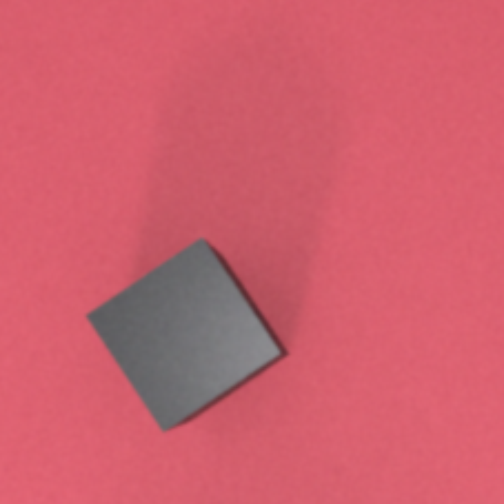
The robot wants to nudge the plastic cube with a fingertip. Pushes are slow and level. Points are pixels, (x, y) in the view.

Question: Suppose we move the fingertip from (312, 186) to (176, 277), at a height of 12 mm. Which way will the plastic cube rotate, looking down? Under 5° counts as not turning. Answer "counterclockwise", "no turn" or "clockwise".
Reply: counterclockwise
